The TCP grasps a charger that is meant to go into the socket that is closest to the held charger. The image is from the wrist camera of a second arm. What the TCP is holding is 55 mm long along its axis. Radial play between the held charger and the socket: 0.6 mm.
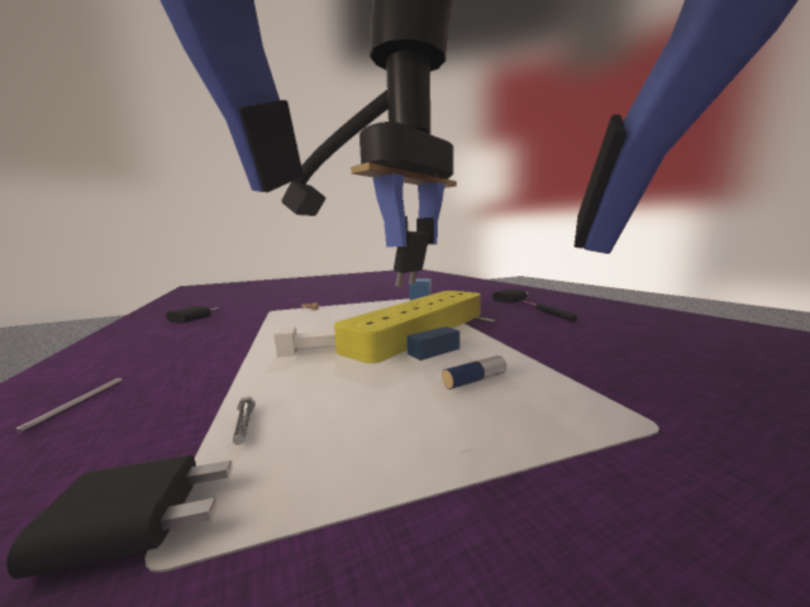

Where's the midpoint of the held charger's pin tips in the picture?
[405, 284]

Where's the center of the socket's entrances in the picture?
[410, 310]

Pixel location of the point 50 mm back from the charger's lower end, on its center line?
[414, 238]

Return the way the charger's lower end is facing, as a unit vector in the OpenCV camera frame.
[-0.18, 0.92, 0.35]

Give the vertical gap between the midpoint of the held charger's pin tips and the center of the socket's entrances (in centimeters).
2.7 cm

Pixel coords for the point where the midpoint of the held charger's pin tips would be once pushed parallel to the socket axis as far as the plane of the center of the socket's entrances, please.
[406, 309]

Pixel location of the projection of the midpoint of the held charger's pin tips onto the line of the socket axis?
[409, 284]

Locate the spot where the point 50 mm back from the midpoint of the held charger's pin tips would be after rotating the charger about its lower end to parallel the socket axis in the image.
[403, 236]

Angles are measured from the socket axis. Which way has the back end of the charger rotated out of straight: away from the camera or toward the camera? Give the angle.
Toward the camera, 9°

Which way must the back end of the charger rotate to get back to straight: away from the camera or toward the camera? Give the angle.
Away from the camera, 9°

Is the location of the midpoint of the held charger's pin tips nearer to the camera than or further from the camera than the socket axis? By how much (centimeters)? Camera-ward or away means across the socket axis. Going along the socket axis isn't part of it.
Can't tell exactly from this view: probably between 0.6 cm nearer and 2.0 cm further. A closer look or another angle would help.

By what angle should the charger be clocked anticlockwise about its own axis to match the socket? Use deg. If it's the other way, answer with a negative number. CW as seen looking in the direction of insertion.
2
